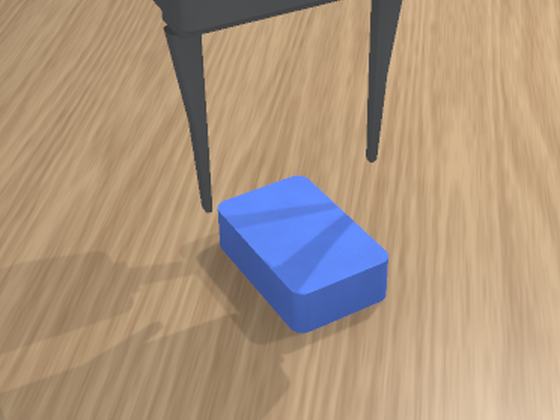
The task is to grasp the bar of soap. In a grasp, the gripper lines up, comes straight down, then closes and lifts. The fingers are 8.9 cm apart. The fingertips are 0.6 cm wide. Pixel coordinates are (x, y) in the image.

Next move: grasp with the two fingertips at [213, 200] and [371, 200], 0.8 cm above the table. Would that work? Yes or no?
No
